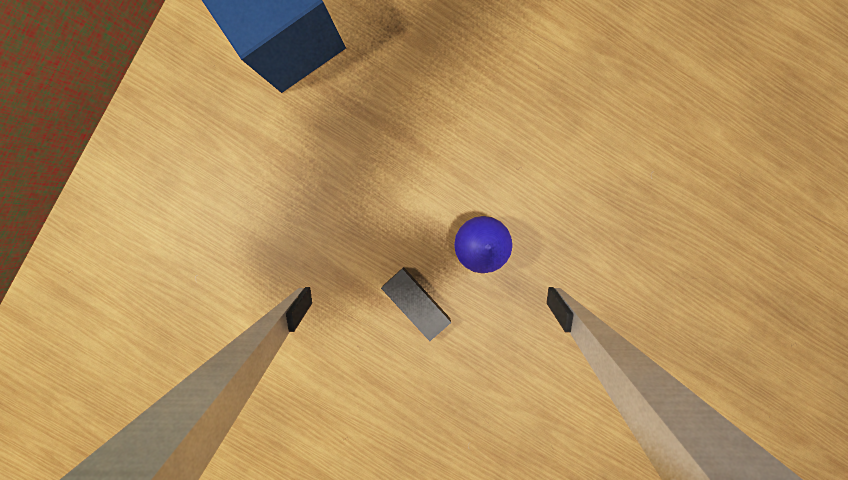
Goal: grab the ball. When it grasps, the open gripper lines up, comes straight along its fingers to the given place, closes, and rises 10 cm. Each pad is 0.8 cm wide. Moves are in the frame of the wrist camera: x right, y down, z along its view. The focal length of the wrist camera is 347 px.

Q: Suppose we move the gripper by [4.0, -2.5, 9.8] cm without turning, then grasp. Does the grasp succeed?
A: Yes

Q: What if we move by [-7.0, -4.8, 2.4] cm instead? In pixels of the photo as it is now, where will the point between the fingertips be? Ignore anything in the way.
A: [291, 194]

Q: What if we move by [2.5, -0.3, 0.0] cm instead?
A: [485, 289]
